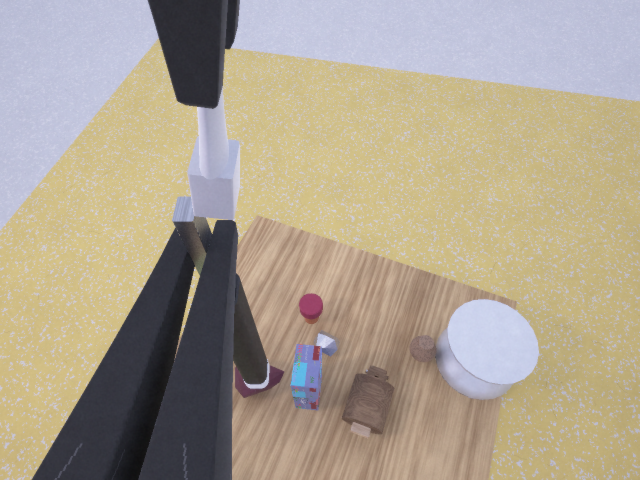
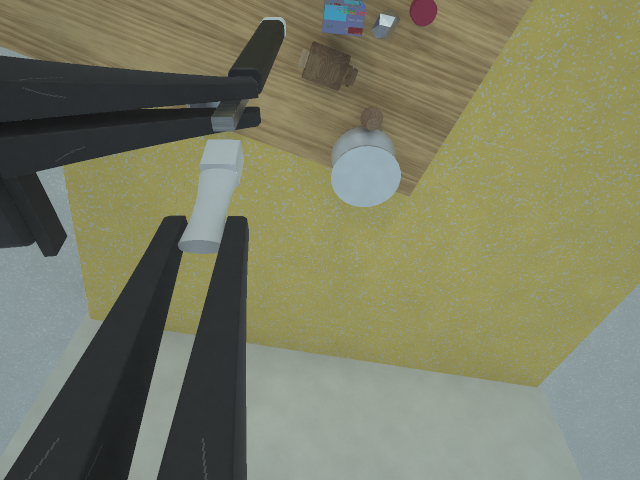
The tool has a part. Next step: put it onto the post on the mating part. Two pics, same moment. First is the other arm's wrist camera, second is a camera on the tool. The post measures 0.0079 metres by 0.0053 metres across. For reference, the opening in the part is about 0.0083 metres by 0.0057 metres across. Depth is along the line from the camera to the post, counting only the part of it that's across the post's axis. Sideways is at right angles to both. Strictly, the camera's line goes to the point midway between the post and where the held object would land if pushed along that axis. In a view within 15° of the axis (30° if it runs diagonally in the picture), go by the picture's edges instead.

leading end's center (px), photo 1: (217, 199)
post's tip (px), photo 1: (185, 208)
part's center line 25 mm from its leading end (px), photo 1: (211, 117)
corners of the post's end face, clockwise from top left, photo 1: (177, 196), (198, 196), (193, 221), (171, 221)
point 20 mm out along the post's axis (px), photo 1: (160, 150)
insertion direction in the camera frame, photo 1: [0.00, 0.55, 0.83]
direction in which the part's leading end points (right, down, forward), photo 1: [-0.15, 0.57, 0.81]
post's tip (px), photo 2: (222, 124)
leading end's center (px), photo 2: (226, 150)
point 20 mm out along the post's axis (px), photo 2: (209, 150)
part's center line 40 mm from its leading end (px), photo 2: (205, 229)
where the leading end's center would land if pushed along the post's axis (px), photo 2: (227, 146)
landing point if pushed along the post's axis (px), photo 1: (220, 207)
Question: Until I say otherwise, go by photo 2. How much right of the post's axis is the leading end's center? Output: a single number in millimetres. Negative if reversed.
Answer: 5.0
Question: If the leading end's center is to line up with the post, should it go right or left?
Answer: left
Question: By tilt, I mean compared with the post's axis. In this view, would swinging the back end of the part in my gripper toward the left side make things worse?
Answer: No
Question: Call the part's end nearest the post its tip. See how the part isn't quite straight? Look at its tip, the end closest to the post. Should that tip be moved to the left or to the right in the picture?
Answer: Right
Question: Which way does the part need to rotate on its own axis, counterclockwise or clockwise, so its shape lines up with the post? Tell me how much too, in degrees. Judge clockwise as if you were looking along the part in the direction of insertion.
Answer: counterclockwise, 1°
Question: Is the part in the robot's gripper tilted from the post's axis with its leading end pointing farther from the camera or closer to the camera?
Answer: closer
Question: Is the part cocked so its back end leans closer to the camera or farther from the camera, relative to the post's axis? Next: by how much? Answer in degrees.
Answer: farther, 6°
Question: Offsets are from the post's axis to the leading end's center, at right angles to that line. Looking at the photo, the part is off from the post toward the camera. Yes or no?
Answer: No
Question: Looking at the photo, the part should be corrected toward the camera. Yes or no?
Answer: Yes
